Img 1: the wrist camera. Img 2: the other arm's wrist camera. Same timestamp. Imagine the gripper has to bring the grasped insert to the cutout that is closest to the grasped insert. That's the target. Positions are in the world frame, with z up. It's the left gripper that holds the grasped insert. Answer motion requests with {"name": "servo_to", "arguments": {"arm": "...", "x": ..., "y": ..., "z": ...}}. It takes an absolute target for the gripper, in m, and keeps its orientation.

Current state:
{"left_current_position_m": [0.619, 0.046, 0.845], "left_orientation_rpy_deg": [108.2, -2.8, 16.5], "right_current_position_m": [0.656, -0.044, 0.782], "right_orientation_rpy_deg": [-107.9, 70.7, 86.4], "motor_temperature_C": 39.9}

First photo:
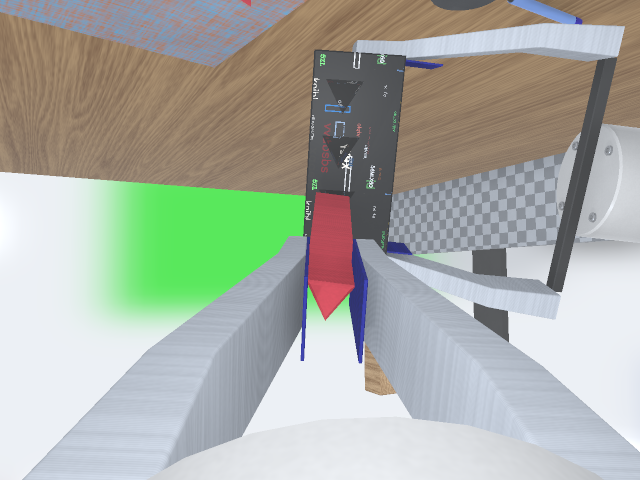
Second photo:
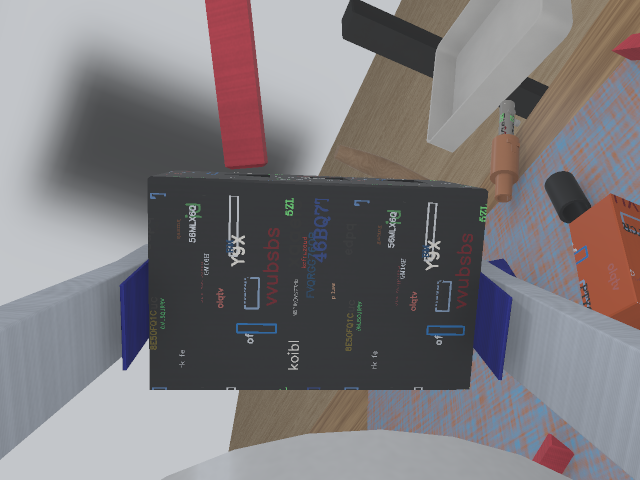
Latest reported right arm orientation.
[-107.9, 70.7, 86.4]

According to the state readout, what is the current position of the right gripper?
[0.656, -0.044, 0.782]

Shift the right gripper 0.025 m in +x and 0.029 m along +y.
{"name": "servo_to", "arguments": {"arm": "right", "x": 0.681, "y": -0.015, "z": 0.782}}
